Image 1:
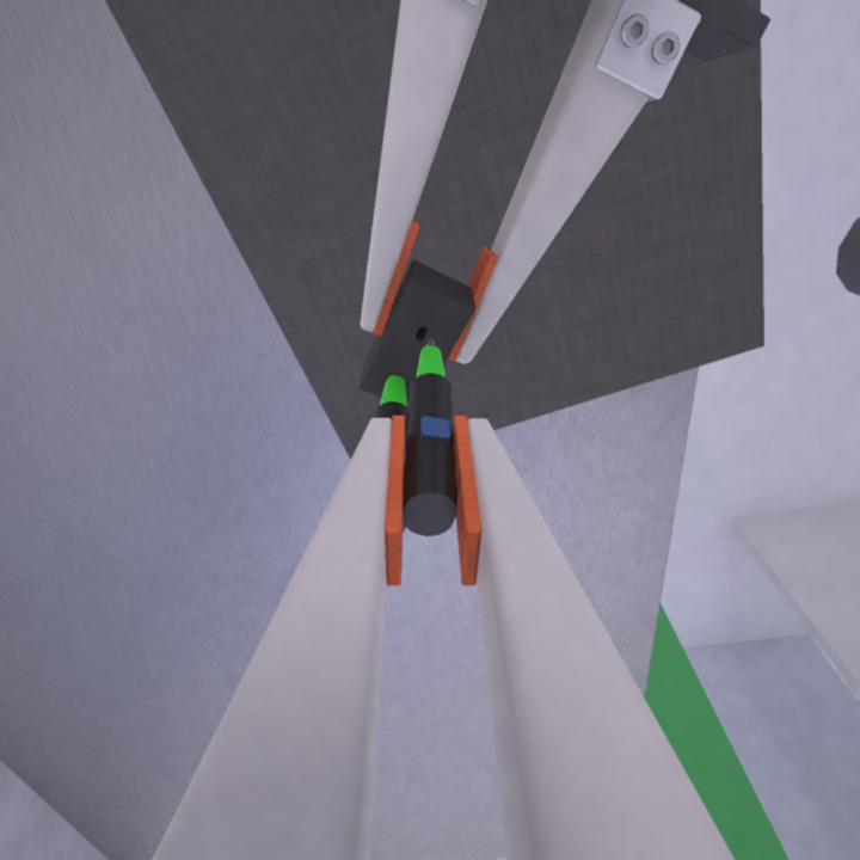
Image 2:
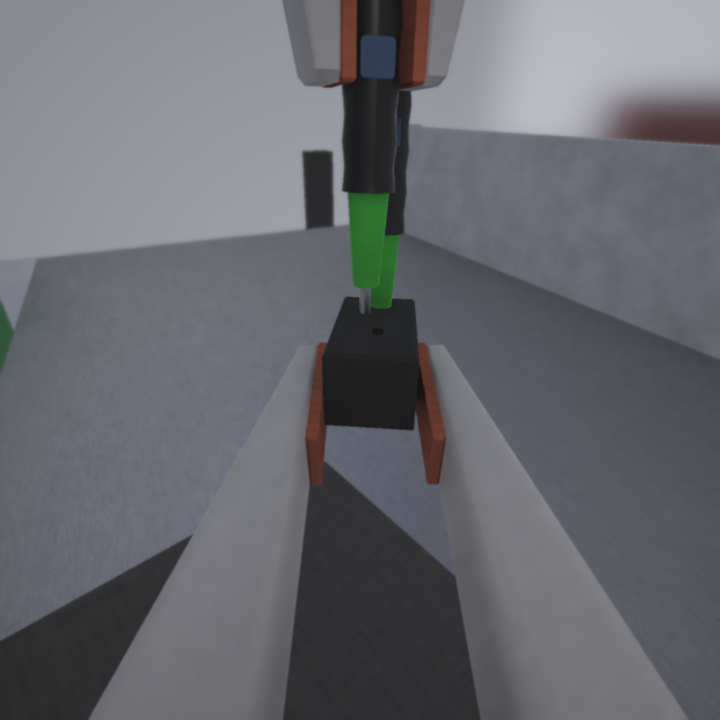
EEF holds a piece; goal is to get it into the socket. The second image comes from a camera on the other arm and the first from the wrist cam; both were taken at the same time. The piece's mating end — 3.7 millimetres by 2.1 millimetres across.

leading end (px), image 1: (430, 345)
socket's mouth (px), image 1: (421, 333)
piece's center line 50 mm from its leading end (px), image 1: (429, 473)
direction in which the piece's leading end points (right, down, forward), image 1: [0.00, -0.60, 0.80]
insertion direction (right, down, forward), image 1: [-0.01, -0.58, 0.82]
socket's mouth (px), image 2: (377, 331)
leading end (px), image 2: (365, 311)
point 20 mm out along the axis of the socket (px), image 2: (380, 233)
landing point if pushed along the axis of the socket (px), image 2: (364, 330)
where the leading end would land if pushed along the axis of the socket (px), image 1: (430, 338)
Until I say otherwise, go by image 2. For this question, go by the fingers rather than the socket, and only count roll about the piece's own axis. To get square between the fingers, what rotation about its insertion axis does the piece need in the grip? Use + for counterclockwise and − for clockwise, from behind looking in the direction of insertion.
10.1°
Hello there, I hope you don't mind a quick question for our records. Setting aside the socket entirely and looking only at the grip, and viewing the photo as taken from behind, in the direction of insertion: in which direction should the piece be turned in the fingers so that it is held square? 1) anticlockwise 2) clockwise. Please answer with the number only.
1
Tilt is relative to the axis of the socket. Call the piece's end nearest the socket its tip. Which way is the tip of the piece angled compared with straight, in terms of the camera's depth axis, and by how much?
Toward the camera, 1.6°
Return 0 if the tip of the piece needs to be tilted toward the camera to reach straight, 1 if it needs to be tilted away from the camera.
1
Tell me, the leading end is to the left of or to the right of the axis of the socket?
left
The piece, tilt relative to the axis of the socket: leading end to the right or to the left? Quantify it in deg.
left, 0.1°
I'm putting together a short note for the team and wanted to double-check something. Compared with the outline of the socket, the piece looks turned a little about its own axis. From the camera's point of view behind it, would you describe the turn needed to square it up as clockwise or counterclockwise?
Clockwise
